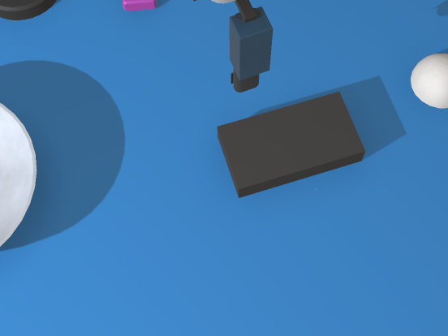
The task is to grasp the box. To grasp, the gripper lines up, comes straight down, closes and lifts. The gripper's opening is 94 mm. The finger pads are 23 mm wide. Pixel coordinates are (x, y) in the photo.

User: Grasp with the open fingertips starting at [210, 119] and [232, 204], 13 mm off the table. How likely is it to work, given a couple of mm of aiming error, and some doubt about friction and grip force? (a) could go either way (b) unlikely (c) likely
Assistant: c
